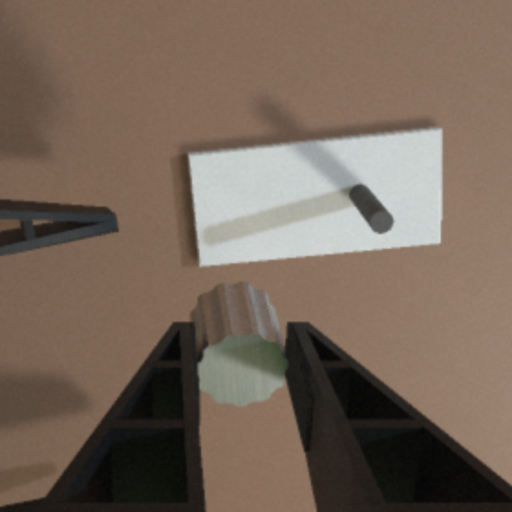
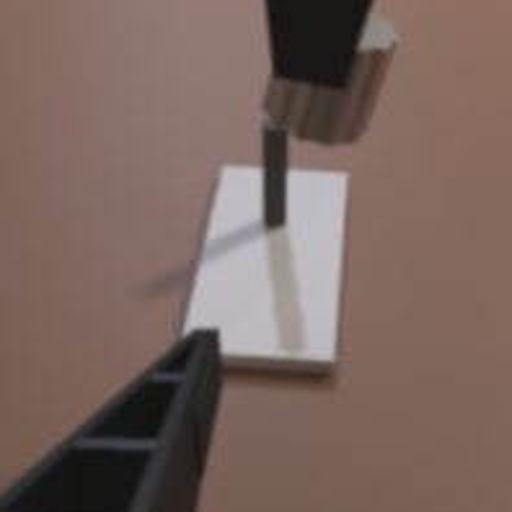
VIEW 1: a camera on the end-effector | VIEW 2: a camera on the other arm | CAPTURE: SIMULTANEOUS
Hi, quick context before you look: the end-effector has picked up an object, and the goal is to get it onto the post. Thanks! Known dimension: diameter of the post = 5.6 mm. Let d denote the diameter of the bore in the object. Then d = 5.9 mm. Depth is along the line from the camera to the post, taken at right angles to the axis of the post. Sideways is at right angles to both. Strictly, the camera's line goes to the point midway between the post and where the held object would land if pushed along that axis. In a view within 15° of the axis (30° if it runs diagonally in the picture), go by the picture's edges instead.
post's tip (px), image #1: (381, 222)
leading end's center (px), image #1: (232, 317)
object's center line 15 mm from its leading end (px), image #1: (240, 360)
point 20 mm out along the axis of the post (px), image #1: (402, 248)
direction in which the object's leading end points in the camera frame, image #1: [-0.04, -0.55, 0.83]
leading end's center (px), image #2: (314, 116)
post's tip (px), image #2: (275, 122)
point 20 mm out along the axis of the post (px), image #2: (276, 41)
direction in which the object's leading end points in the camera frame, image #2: [-0.27, 0.73, 0.62]
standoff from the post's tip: 25 mm
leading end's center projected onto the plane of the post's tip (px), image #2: (309, 231)
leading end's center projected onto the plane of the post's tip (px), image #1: (227, 277)
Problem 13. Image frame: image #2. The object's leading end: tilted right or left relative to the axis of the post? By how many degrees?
left, 13°
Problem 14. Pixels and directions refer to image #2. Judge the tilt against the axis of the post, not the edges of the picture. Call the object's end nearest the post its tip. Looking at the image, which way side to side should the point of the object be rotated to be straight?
Right
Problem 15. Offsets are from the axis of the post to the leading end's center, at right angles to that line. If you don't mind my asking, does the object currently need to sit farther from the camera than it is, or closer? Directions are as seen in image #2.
farther
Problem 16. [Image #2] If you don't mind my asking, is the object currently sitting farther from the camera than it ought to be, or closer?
closer
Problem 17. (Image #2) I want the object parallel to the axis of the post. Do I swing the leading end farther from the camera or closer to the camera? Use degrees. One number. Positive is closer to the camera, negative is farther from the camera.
-1
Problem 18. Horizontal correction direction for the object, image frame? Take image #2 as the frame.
left
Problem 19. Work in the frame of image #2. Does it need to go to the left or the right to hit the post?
left
